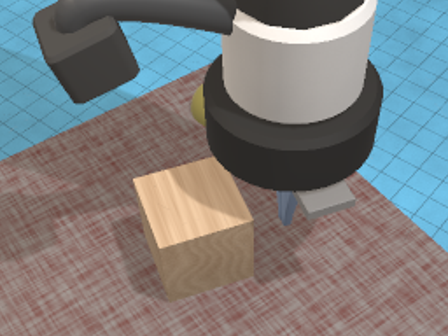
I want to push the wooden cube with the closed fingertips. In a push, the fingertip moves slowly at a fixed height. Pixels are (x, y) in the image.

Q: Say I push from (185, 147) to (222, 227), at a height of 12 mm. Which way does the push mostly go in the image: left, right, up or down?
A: down

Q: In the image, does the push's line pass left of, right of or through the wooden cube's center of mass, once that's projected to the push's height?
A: Right of it

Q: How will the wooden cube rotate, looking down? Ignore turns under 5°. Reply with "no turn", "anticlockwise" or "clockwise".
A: clockwise
